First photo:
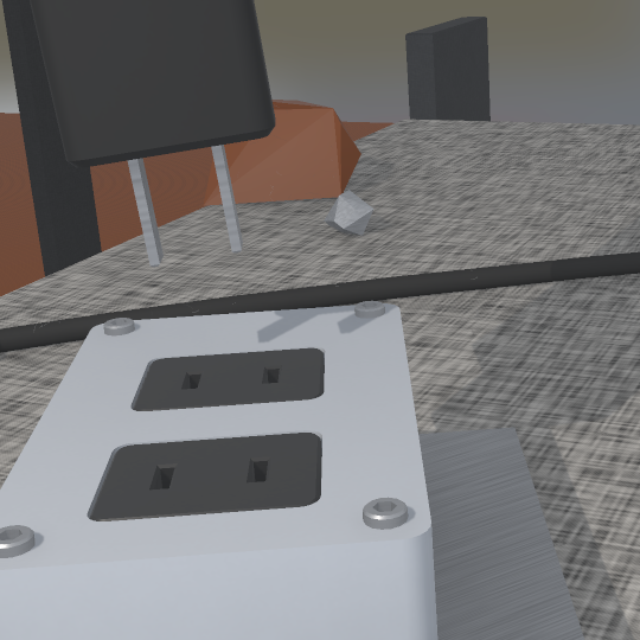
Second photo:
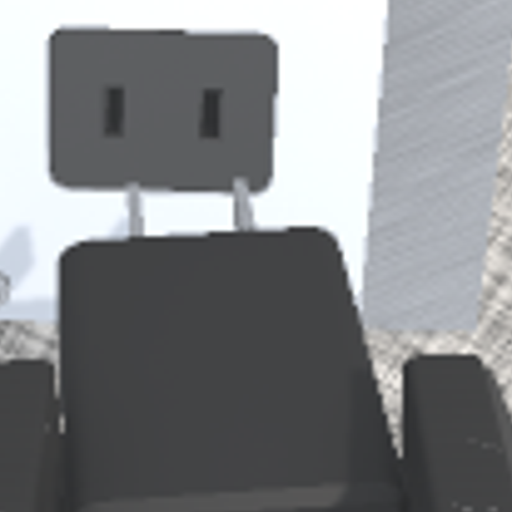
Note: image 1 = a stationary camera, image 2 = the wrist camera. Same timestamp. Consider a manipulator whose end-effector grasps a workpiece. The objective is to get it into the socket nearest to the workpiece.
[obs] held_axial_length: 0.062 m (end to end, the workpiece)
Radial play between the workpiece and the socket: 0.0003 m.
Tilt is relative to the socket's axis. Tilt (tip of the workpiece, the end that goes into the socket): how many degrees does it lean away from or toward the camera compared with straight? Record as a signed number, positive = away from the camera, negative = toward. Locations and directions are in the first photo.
-4°

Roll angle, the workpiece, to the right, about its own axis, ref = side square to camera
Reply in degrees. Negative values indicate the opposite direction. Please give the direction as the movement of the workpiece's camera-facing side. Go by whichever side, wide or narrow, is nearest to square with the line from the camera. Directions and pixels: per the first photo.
-6

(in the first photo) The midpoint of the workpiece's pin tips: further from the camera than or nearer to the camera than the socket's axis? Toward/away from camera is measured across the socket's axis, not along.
Further

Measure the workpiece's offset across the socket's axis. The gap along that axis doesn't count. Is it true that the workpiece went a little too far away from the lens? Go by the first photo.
Yes

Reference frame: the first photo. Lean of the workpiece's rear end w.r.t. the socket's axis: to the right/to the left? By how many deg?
5° left

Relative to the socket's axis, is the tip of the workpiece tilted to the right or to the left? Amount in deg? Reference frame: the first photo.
5° right

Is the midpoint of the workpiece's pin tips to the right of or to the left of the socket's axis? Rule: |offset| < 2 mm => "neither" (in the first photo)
Left

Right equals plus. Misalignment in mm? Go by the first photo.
-3.3 mm
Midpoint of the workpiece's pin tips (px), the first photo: [197, 256]
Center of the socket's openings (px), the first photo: [232, 377]
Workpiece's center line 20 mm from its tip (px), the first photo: [171, 129]
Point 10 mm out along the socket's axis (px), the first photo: [226, 318]
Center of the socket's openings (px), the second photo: [161, 114]
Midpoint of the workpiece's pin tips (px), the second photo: [186, 202]
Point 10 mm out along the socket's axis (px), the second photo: [159, 148]
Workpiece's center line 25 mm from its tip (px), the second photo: [205, 325]
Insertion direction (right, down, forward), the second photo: [0.01, -0.49, 0.87]
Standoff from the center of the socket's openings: 19.9 mm
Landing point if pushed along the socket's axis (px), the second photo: [188, 129]
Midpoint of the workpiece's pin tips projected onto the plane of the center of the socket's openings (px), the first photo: [211, 373]
